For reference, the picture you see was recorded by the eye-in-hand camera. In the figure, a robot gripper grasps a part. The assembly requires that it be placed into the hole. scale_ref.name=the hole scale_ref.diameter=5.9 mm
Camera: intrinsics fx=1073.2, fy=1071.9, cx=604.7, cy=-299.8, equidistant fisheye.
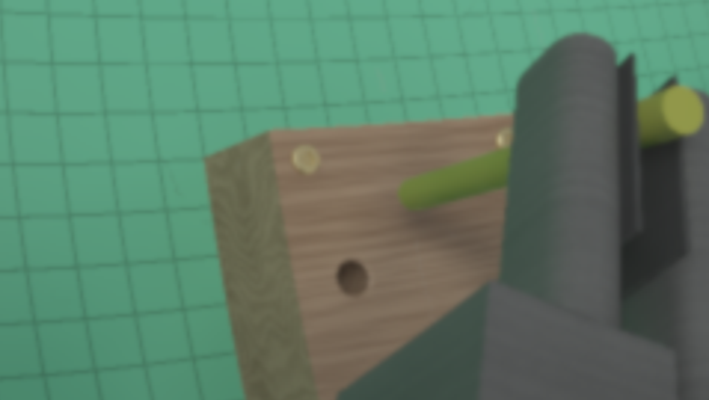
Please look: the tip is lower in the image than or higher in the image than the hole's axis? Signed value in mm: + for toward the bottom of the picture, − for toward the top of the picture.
-11.8
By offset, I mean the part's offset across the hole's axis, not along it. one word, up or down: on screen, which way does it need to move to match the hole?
down
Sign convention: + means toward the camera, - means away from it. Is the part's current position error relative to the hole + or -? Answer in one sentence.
The error is -.
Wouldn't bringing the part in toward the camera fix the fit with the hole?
Yes
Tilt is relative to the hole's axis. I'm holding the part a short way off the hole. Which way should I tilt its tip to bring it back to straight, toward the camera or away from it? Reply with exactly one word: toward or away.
toward
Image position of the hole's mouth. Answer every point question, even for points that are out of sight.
(355, 277)
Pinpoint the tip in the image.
(413, 194)
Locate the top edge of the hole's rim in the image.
(350, 261)
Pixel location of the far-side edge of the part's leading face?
(428, 191)
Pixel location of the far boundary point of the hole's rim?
(370, 274)
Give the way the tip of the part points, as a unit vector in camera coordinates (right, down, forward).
[-0.55, 0.49, 0.67]
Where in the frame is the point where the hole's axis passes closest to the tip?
(389, 272)
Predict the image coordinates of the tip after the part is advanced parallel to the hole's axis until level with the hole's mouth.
(378, 203)
